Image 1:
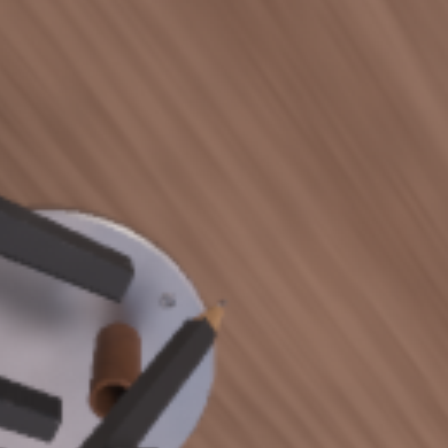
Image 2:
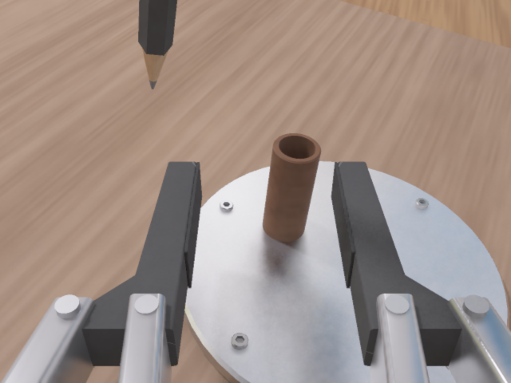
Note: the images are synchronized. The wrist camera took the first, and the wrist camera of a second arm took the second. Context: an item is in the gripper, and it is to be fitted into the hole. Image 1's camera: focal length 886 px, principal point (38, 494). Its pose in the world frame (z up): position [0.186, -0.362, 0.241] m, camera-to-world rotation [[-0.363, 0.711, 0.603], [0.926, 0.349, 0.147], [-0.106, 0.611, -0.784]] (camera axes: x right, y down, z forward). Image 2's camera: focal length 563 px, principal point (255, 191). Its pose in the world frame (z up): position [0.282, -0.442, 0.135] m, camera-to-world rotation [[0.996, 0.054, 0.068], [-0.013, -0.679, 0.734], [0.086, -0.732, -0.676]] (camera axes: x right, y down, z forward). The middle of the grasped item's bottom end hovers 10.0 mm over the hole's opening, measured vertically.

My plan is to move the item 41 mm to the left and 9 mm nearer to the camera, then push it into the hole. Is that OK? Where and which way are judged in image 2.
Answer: Not yet. That move goes the wrong way. Swing the item's back end 7 deg to the left and 20 deg further from the camera, pivoting on its leading end. Shift the item 41 mm to the right and 9 mm nearer to the camera. Then slide it straight in.
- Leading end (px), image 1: (224, 301)
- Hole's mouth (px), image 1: (113, 401)
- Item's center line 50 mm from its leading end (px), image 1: (145, 401)
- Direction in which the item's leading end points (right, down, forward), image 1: [0.45, -0.54, 0.71]
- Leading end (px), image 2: (152, 88)
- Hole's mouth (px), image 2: (297, 147)
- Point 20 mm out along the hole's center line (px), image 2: (307, 86)
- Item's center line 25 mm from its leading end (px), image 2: (156, 24)
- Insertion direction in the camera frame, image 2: [-0.09, 0.73, 0.68]
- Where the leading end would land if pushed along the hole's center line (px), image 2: (153, 117)
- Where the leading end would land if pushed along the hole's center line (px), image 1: (221, 283)
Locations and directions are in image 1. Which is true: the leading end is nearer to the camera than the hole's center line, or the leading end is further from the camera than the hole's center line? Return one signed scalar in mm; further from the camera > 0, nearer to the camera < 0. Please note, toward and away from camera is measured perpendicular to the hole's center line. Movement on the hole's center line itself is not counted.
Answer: -32
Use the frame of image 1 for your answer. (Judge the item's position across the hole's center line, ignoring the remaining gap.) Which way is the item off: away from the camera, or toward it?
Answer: toward
